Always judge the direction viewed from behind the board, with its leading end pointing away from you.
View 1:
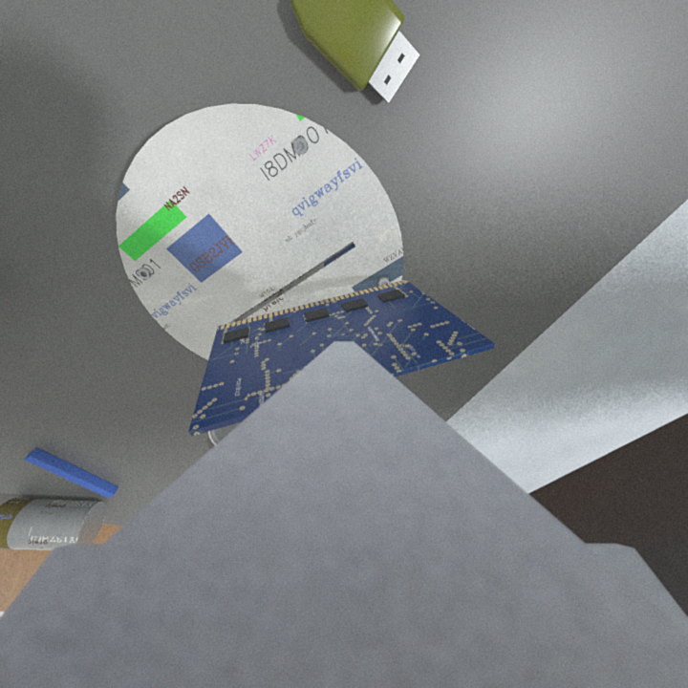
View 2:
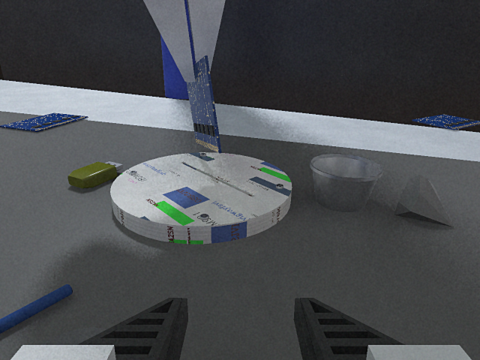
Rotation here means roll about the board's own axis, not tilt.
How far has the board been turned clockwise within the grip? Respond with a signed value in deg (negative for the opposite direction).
-9
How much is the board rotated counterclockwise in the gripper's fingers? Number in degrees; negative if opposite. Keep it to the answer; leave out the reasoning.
9
